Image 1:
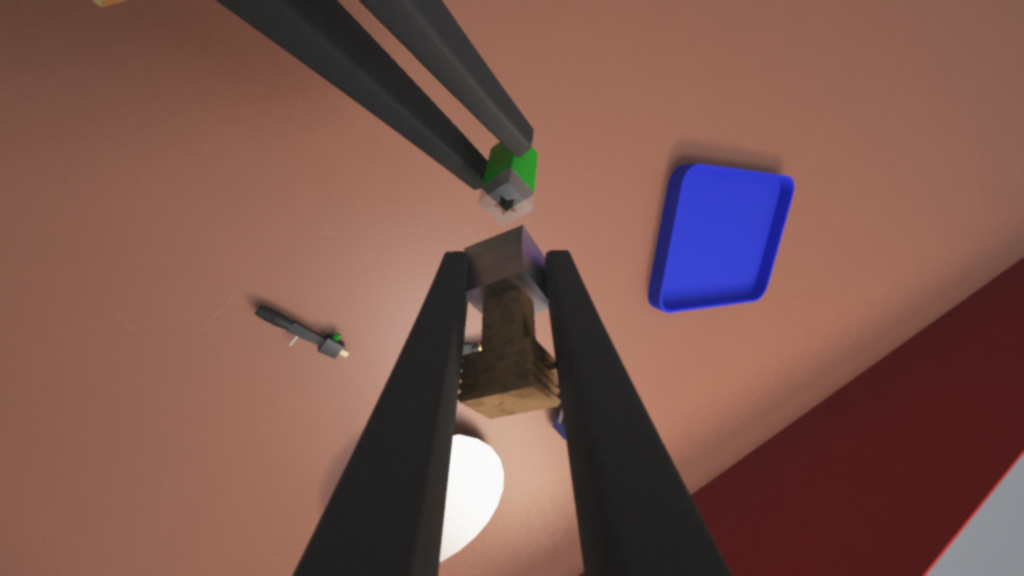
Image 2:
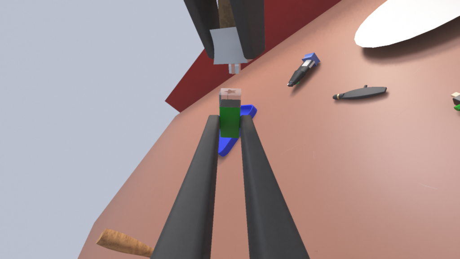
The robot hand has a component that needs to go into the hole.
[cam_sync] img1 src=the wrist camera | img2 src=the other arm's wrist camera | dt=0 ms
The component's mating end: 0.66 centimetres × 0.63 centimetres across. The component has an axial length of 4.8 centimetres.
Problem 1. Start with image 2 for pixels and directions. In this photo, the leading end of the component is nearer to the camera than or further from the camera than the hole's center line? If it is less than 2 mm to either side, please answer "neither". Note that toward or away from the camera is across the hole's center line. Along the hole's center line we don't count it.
further
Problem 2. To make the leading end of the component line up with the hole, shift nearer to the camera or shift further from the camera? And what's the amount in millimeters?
nearer, 4.8 mm
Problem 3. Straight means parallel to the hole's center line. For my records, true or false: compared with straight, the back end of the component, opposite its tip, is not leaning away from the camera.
False
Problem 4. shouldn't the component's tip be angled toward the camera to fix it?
no
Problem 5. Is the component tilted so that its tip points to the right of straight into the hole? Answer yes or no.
yes
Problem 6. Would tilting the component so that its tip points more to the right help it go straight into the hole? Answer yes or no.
no
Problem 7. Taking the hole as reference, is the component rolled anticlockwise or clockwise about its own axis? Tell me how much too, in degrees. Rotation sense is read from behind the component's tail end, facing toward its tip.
clockwise, 12 degrees
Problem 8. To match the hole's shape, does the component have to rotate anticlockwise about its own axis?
yes
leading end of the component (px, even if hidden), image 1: (507, 240)
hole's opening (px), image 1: (505, 205)
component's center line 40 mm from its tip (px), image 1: (509, 370)
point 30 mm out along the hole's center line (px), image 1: (492, 286)
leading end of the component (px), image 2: (235, 73)
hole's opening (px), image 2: (230, 91)
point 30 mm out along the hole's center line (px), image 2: (231, 29)
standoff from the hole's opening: 9.0 mm
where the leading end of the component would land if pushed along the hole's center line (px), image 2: (234, 88)
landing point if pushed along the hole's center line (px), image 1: (510, 219)
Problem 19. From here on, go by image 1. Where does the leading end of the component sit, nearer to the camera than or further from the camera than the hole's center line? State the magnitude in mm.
further, 4.9 mm
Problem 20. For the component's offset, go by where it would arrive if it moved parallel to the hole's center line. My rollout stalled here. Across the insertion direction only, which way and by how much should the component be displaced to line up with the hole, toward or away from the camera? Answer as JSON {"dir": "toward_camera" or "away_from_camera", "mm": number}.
{"dir": "toward_camera", "mm": 4.9}
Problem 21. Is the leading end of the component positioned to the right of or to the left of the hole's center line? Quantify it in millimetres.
right, 2.1 mm
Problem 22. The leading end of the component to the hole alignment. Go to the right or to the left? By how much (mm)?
left, 2.1 mm
